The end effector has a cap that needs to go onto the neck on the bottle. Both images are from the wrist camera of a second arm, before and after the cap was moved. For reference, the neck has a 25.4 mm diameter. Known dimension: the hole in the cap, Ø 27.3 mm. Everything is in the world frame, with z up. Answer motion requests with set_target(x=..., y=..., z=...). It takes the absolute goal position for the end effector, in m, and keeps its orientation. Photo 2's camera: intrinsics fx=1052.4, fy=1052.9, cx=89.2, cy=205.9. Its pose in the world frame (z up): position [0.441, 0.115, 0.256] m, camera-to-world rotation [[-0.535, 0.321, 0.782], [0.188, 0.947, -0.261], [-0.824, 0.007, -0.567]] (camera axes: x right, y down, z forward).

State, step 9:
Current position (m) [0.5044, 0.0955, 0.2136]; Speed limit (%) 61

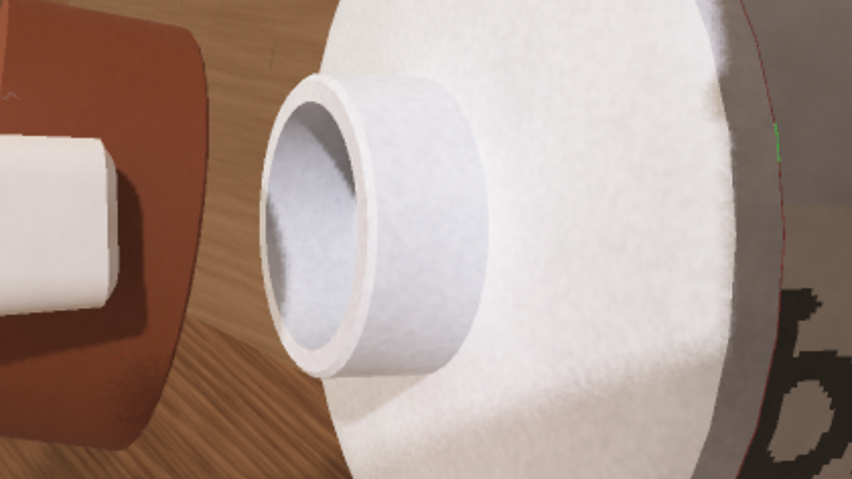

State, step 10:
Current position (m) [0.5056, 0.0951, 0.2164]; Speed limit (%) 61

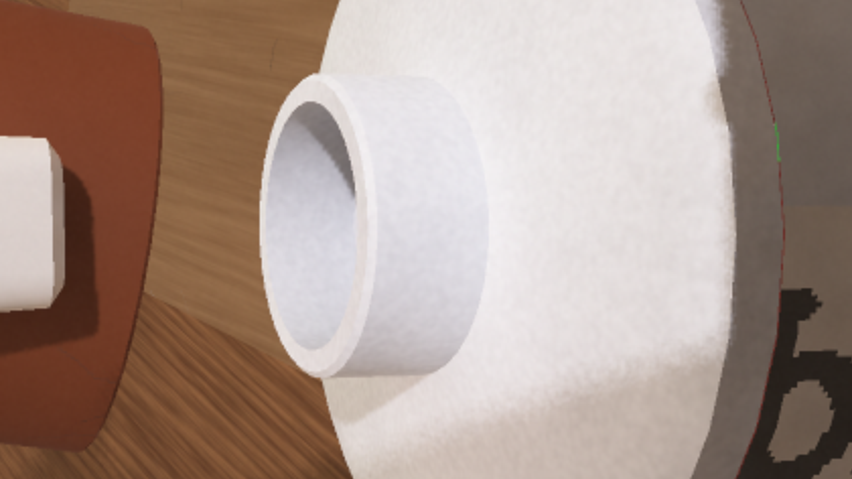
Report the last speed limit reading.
61%
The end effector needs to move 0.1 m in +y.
set_target(x=0.5056, y=0.1951, z=0.2164)
